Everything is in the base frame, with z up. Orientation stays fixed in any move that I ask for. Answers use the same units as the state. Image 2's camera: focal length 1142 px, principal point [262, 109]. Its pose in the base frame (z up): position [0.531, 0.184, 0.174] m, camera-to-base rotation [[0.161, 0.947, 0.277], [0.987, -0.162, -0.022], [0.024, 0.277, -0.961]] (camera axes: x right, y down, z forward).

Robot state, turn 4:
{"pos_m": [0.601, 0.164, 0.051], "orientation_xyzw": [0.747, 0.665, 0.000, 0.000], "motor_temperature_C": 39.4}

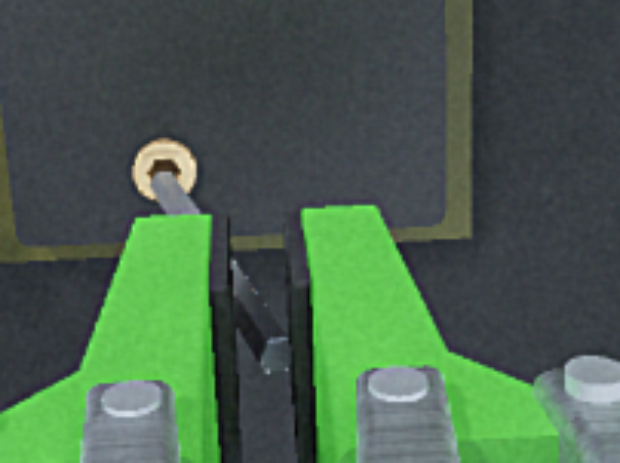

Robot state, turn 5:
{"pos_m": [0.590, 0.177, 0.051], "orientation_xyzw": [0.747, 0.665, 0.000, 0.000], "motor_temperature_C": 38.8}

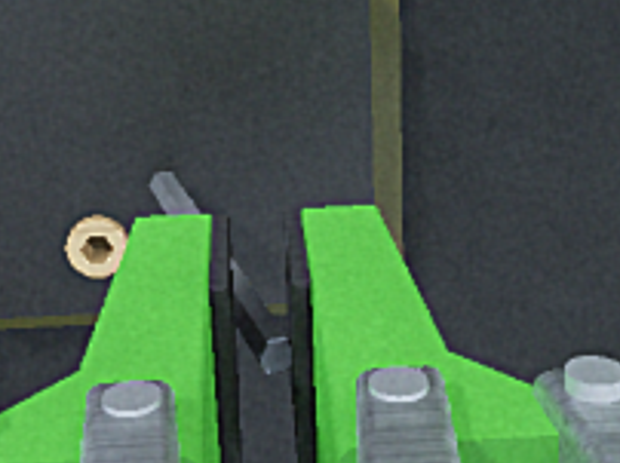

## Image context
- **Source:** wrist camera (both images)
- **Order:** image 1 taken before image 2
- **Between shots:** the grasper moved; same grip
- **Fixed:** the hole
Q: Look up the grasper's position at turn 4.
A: [0.601, 0.164, 0.051]

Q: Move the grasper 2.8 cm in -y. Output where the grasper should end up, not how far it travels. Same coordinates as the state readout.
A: [0.590, 0.149, 0.051]

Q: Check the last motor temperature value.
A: 38.8 C
